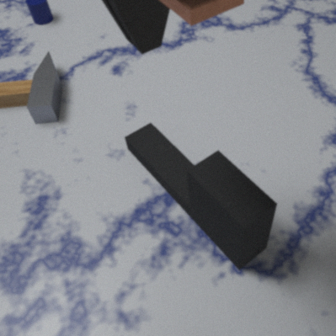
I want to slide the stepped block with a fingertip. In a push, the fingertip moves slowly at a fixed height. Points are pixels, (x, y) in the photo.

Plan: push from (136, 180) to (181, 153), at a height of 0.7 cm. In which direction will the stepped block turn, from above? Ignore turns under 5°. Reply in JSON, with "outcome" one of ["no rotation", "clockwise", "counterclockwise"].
{"outcome": "clockwise"}
